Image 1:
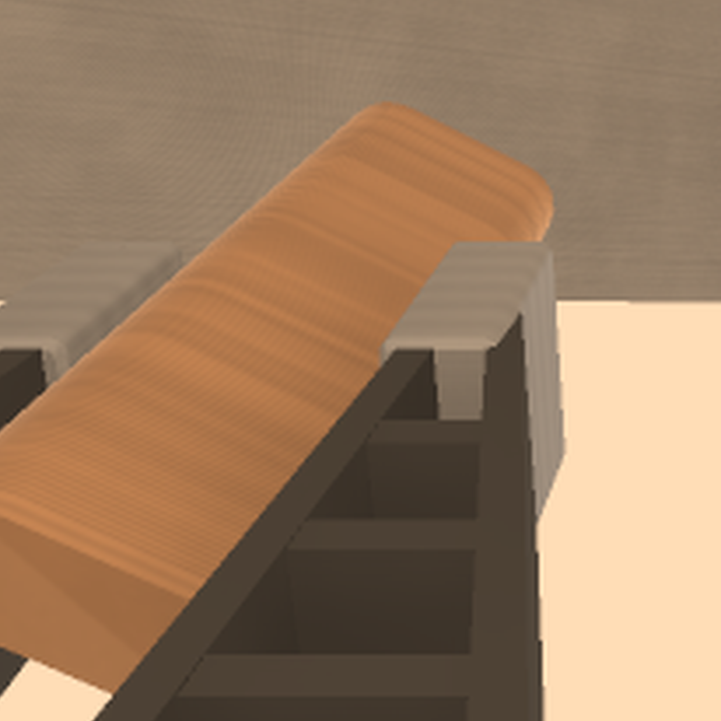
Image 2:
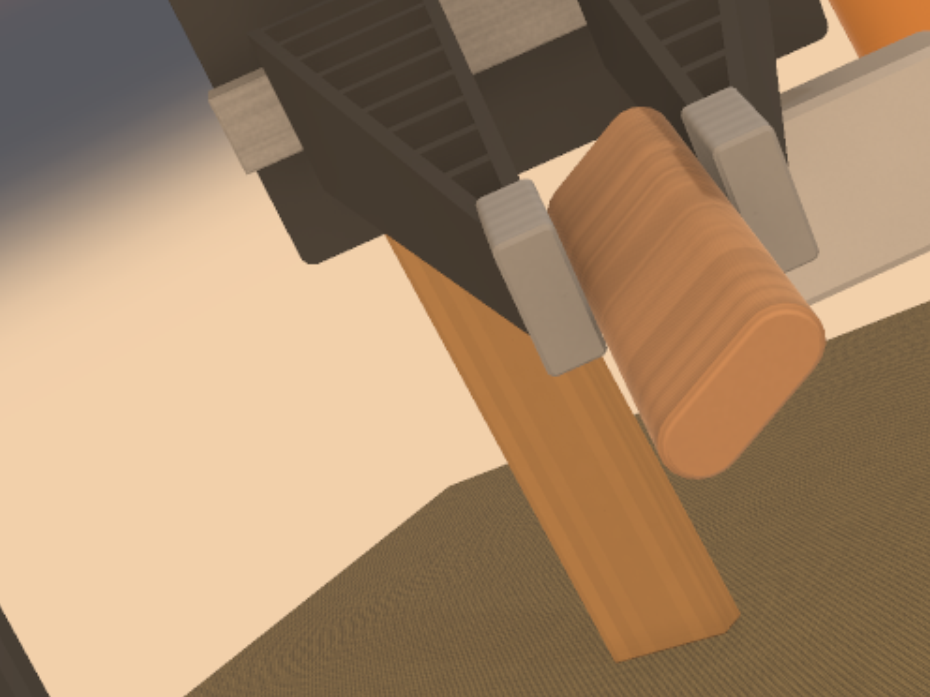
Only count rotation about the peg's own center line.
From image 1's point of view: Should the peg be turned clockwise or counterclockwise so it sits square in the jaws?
counterclockwise

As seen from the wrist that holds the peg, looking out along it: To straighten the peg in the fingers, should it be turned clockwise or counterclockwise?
counterclockwise
